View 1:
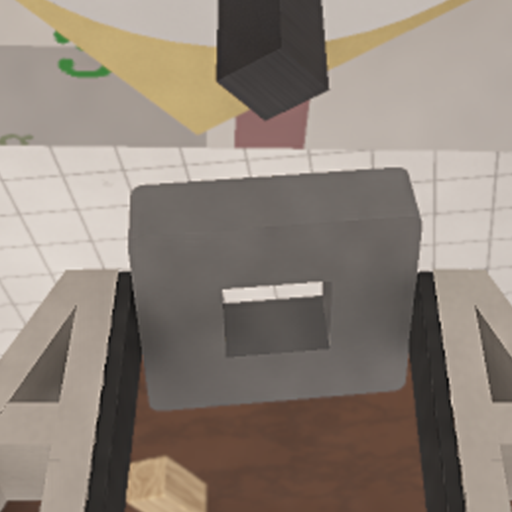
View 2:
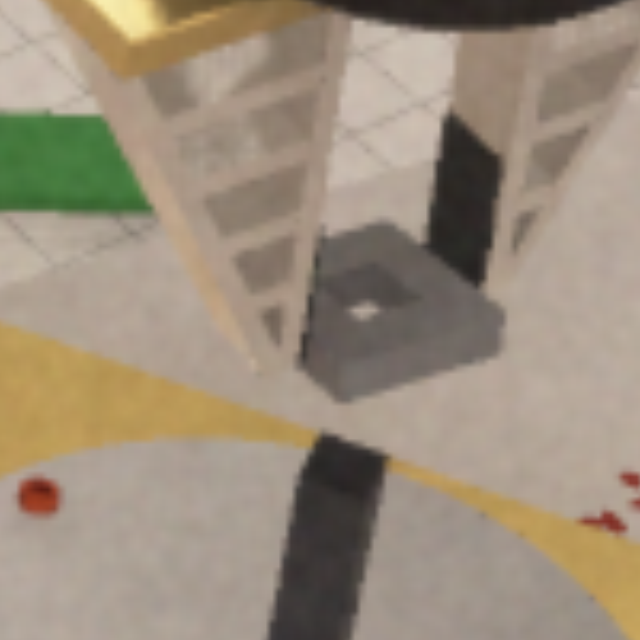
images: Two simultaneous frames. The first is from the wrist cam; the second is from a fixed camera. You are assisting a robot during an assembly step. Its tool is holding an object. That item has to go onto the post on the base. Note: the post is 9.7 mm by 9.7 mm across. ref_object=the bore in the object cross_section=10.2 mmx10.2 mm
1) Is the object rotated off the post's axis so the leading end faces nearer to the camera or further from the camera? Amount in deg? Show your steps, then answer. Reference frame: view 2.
Leading end at (362, 330)
10 mm back along its center line: (370, 265)
If it were straight, that would be at (374, 273)
The difference has a component of 8.5 px further from the camera
At about 5.13 px/mm, that's 8.5 / 5.13 = 1.7 mm
Its rear end leans asin(1.7 / 10) = 10° that way, so its leading end points nearer to the camera
So: 10° nearer
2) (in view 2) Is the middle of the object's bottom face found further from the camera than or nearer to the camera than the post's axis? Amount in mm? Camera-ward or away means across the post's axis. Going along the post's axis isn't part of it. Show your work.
View 2: leading end at (362, 330), post at (343, 465)
View 1: leading end at (272, 266), post at (272, 85)
Let g be the gap along the axis, d the offset away from view 2's camera, and s the offset to the right in view 2
s ≈ -1.0 mm
In view 2 it looks 17.5 mm out along the axis: 0.72 g + 0.69 d = 17.5
In view 1 it looks 18.0 mm out along the axis: 0.77 g - 0.46 d + 0.44 s = 18.0
Solving: g = 24.1 mm, d = 0.2 mm
So: 0.2 mm further
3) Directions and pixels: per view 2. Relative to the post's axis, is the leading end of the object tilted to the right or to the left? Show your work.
Leading end at (362, 330)
10 mm back along its center line: (370, 265)
If it were straight, that would be at (374, 273)
The difference has a component of 5.2 px to the left
At about 7.83 px/mm, that's 5.2 / 7.83 = 0.7 mm
Its rear end leans asin(0.7 / 10) = 4° that way, so its leading end points to the right
So: right
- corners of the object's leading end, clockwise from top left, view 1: (129, 183), (409, 163), (393, 336), (151, 356)
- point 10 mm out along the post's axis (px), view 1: (274, 155)
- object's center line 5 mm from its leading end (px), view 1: (276, 308)
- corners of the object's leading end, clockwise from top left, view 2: (222, 306), (383, 259), (504, 355), (340, 407)
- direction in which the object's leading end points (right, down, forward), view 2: [-0.05, 0.88, 0.46]
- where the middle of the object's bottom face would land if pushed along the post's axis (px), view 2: (336, 463)
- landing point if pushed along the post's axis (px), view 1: (267, 81)
